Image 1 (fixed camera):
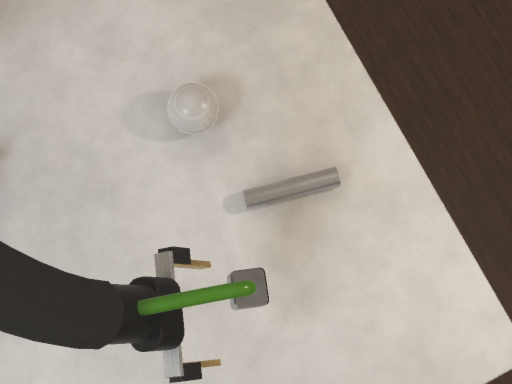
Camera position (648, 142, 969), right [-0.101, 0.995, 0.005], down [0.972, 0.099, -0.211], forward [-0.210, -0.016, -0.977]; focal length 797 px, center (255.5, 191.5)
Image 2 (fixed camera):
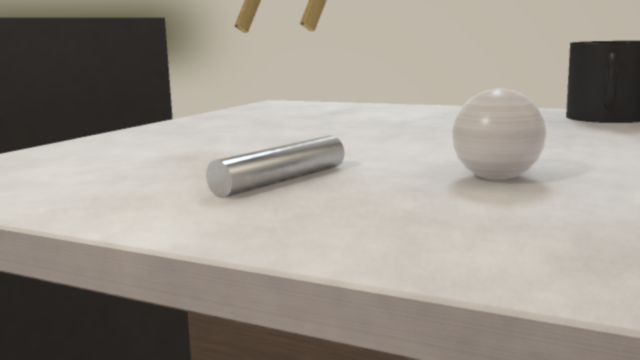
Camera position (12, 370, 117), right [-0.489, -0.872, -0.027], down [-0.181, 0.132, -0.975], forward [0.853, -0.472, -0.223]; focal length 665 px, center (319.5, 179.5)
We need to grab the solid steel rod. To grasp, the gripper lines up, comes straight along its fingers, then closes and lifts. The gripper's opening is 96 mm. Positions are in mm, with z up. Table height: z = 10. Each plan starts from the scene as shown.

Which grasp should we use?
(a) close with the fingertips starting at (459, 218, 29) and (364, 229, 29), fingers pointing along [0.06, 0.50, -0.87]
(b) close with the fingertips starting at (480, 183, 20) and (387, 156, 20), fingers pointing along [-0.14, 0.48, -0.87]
(b)

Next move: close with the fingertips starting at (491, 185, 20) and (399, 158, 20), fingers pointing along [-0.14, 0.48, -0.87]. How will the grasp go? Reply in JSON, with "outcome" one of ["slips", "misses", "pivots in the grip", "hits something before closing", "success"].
{"outcome": "success"}

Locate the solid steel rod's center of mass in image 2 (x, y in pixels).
(280, 163)

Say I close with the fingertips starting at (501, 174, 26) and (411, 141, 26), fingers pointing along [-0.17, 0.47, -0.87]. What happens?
It's held firmly, and lifts cleanly.

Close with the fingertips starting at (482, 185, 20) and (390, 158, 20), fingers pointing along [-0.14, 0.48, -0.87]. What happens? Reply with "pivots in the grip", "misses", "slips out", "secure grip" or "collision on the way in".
secure grip
